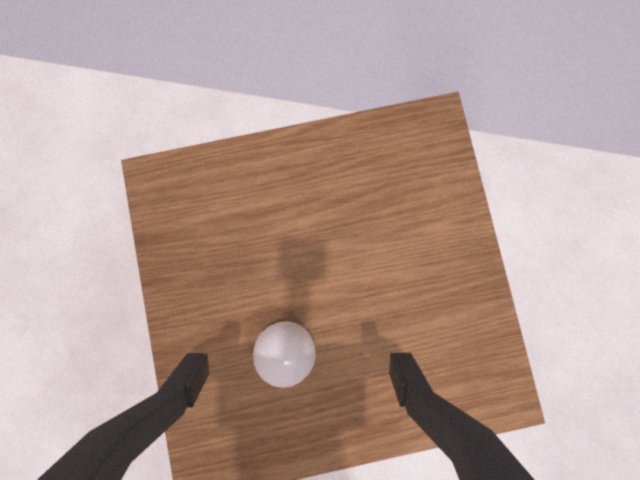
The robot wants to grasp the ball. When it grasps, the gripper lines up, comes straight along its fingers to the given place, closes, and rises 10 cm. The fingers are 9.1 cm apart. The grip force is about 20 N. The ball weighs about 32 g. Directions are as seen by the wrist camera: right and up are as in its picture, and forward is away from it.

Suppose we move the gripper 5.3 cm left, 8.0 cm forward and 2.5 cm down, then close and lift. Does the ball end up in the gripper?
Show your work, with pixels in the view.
Open fingertips: (173, 355) and (295, 355)
Their height above the table: 2.5 cm
Way in: a finger hits the ball at (293, 371).
Answer: No.

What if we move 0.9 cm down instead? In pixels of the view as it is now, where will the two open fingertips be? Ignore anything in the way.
(208, 380) and (389, 380)

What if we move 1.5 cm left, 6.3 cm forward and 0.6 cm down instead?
(218, 338) and (348, 337)

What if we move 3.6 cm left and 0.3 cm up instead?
(137, 357) and (317, 357)
